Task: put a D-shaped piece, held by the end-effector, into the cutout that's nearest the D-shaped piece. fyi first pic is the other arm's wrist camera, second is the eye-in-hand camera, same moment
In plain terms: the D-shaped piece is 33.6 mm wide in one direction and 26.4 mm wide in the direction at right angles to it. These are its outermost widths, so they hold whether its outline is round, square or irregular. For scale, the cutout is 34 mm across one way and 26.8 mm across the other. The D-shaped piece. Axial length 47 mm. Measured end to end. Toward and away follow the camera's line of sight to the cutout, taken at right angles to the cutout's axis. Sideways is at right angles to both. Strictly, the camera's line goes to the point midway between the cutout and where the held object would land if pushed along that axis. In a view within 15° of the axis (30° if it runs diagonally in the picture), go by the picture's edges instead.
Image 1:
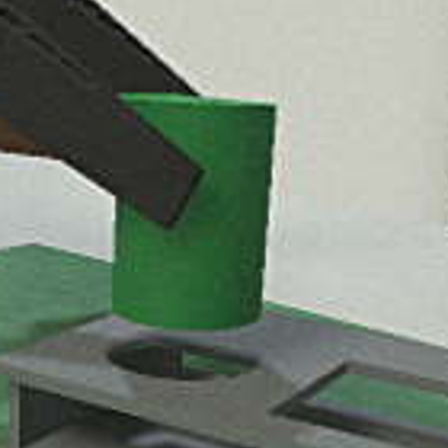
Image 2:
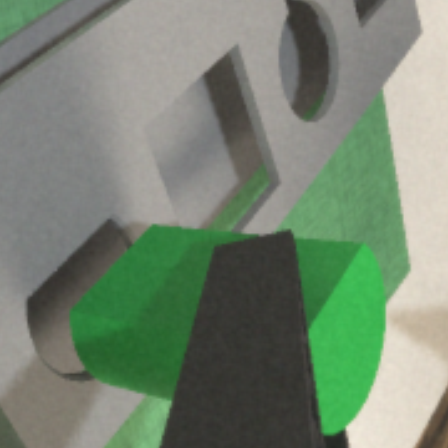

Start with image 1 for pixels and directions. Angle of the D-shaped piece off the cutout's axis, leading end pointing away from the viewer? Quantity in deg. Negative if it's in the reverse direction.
0

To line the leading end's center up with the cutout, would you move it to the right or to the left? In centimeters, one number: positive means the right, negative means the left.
0.0

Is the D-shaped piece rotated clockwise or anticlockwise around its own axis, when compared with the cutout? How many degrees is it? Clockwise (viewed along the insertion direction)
0°

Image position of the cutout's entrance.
(183,353)

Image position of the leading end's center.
(186,309)

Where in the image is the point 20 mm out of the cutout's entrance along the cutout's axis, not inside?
(188,267)

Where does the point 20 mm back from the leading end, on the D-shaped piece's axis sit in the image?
(191,220)

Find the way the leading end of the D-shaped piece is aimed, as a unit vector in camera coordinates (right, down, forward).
[-0.08, 0.94, 0.32]

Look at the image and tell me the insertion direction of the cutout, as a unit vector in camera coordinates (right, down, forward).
[-0.08, 0.94, 0.32]

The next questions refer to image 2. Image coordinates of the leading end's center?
(129,303)

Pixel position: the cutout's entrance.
(90,295)

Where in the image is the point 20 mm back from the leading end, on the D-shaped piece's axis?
(213,317)

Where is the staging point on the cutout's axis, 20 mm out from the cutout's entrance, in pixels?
(167,310)

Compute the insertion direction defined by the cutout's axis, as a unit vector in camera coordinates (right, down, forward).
[-0.85, 0.05, 0.52]

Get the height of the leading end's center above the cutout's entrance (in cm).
1.1

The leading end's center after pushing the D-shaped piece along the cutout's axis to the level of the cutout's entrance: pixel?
(90,295)

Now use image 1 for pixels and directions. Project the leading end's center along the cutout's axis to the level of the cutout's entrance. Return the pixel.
(183,353)
